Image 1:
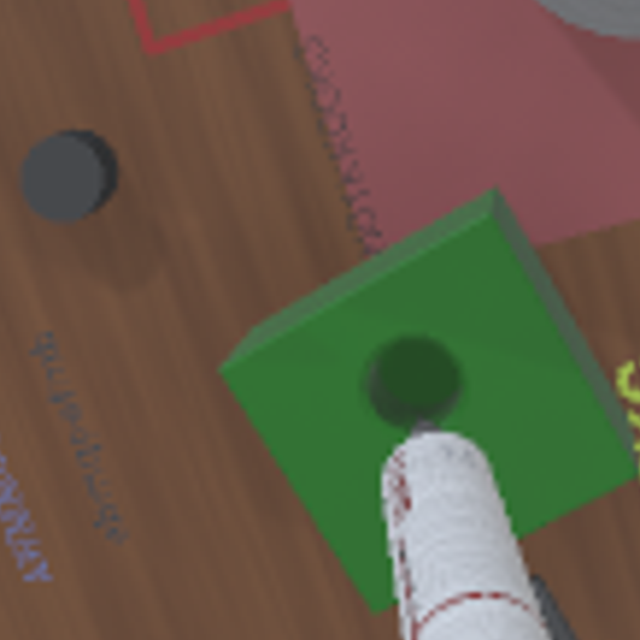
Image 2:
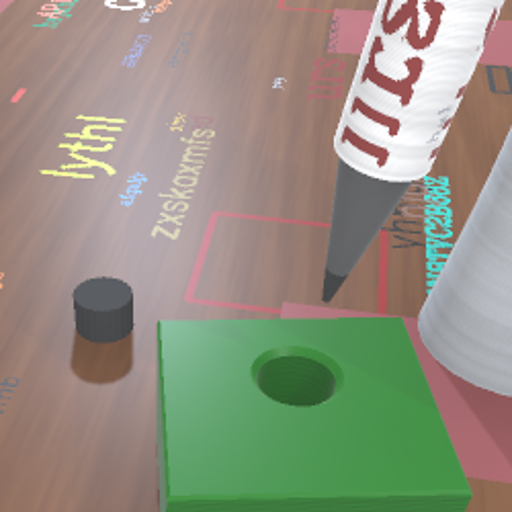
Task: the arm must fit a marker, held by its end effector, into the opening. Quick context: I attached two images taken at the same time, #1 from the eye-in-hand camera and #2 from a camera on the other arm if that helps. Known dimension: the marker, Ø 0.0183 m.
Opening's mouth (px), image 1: (413, 388)
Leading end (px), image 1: (421, 422)
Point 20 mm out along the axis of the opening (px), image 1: (404, 416)
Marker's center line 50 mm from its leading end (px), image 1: (445, 518)
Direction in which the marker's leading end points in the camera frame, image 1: [-0.15, -0.41, 0.90]
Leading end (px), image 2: (326, 299)
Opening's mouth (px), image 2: (297, 375)
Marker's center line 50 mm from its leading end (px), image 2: (415, 66)
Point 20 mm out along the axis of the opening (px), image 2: (309, 305)
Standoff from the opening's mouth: 22.7 mm
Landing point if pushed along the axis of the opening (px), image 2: (310, 380)
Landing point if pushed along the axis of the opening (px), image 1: (430, 390)
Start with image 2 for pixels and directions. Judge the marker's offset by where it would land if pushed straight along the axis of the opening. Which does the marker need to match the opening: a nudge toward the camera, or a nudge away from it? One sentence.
It needs a nudge away from the camera.
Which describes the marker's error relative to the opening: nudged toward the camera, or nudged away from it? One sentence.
It's nudged toward the camera.
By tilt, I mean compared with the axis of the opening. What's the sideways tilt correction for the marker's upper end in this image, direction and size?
Left, 8°
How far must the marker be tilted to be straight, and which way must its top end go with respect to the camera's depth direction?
4 degrees, top end away from the camera
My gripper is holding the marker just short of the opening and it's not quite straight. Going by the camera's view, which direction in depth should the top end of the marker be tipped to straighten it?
Away from the camera
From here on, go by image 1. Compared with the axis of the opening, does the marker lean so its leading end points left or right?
Left
